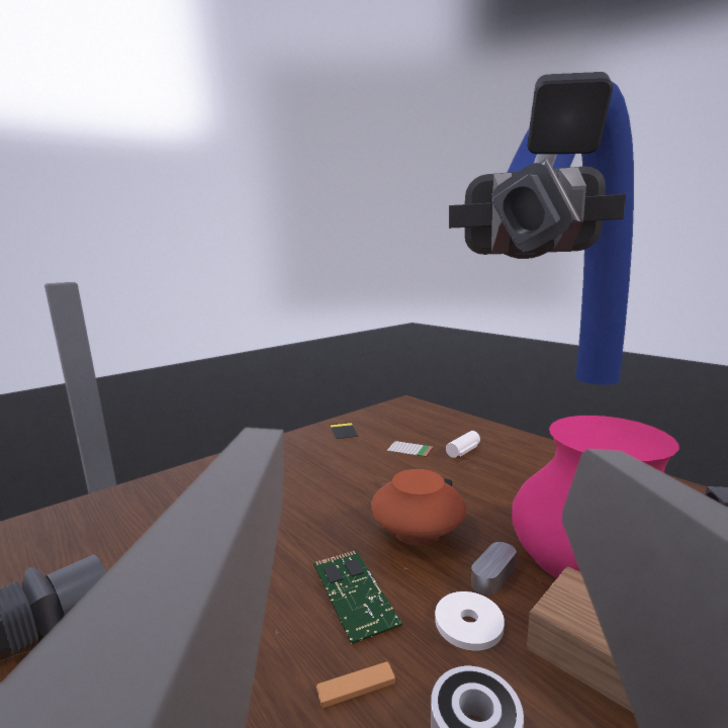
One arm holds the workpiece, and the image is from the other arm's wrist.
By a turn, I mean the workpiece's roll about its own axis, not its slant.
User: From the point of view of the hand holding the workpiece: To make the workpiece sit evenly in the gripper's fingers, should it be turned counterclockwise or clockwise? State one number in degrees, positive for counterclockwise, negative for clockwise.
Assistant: 30.2

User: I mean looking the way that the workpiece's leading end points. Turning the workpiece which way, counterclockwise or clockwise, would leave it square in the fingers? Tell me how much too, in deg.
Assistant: counterclockwise, 30.2°

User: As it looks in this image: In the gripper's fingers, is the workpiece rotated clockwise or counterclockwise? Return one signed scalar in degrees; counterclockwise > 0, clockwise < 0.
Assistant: 30.2

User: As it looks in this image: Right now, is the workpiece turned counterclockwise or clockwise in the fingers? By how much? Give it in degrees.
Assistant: counterclockwise, 30.2°
